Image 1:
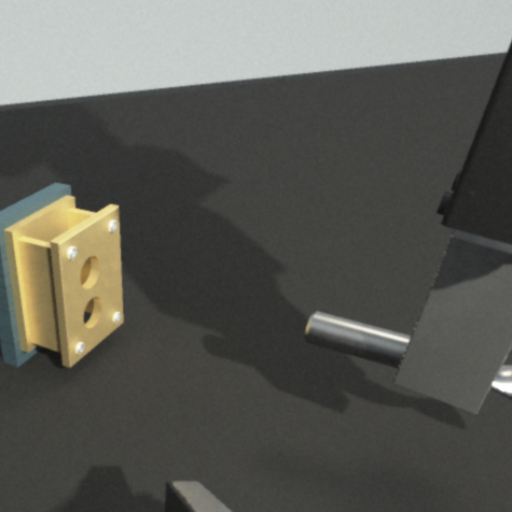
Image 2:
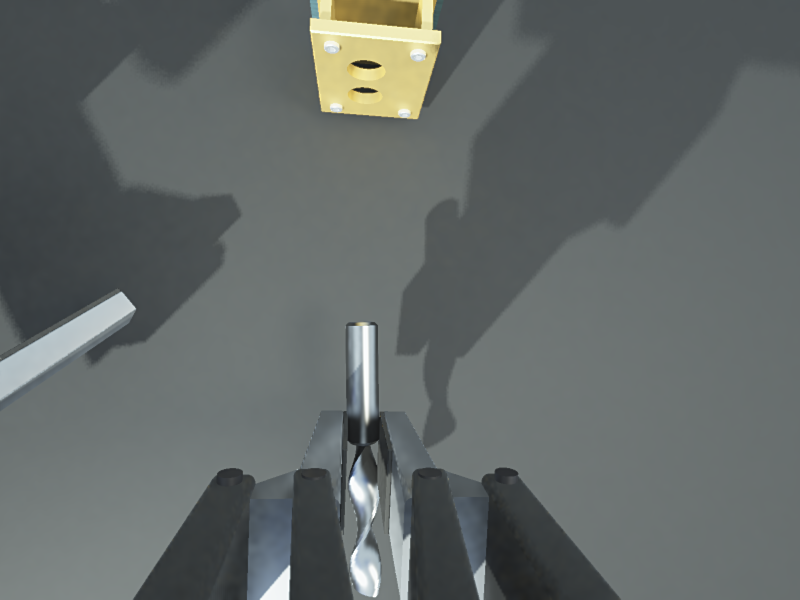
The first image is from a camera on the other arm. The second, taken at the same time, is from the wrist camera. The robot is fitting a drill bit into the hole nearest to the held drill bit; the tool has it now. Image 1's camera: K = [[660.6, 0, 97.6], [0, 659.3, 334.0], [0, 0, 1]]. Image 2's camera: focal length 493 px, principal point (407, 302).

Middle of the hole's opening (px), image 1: (90, 272)
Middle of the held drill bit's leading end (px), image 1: (309, 326)
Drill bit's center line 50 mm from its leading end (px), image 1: (503, 379)
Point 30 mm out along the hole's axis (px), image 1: (166, 292)
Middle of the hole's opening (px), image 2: (366, 70)
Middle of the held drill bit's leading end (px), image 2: (361, 322)
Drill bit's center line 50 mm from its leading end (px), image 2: (364, 493)
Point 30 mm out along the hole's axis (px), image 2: (362, 167)
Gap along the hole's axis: 76.2 mm
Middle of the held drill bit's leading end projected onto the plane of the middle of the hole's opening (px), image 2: (371, 70)
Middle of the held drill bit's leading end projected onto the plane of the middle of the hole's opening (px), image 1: (92, 269)
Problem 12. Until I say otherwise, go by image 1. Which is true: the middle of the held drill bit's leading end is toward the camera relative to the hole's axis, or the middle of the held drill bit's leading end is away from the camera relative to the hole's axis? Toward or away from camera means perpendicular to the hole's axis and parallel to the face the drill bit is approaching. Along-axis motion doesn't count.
Away
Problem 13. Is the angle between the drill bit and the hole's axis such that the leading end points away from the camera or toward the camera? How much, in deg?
Toward, 4°
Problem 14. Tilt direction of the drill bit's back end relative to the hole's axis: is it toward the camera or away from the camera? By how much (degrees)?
Away, 4°
